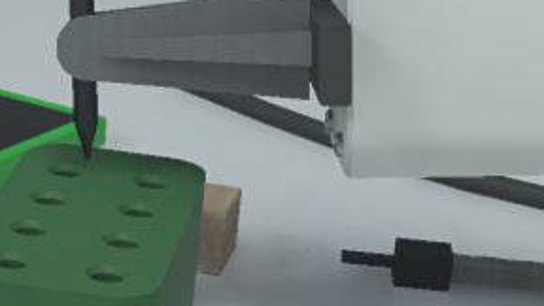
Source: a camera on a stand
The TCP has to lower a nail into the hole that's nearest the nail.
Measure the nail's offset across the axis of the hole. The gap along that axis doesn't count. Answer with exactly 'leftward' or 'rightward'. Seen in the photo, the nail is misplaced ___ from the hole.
rightward
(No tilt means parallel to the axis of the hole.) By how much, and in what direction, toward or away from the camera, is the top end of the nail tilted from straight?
10° away from the camera
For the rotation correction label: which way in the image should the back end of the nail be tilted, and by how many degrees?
Right, 6°
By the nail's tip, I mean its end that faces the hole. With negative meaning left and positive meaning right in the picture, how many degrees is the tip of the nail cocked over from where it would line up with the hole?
6°
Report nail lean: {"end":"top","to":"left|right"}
{"end":"top","to":"left"}
